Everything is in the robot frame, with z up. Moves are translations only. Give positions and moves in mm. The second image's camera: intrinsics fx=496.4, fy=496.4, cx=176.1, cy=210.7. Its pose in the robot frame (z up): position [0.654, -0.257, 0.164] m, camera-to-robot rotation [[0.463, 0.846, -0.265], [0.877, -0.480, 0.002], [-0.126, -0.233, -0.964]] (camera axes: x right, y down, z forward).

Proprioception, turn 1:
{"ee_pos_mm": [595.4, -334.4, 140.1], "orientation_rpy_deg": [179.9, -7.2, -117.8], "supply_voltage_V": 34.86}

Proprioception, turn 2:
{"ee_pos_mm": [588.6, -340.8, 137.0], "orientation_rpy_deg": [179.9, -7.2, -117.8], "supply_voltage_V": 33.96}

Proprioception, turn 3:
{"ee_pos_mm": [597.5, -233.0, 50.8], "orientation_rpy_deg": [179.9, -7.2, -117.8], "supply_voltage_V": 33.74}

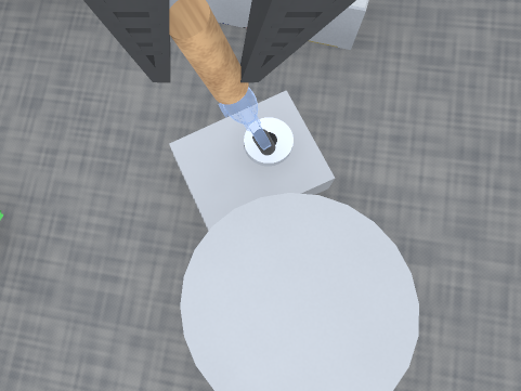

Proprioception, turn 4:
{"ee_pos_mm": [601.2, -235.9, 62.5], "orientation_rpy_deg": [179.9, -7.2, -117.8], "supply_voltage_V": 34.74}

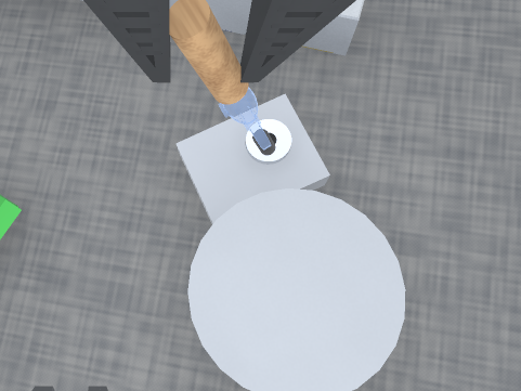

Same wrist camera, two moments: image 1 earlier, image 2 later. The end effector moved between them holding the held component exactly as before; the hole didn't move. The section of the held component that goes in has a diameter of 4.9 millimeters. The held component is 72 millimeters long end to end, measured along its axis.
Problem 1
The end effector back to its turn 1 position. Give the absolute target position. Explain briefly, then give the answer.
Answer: Now at [601.2, -235.9, 62.5]
Move by [-5.8, -98.5, 77.6]
x: 601.2 - 5.8 = 595.4
y: -235.9 - 98.5 = -334.4
z: 62.5 + 77.6 = 140.1
Final answer: [595.4, -334.4, 140.1]
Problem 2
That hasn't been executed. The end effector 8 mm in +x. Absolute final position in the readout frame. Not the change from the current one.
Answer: [609.2, -235.9, 62.5]
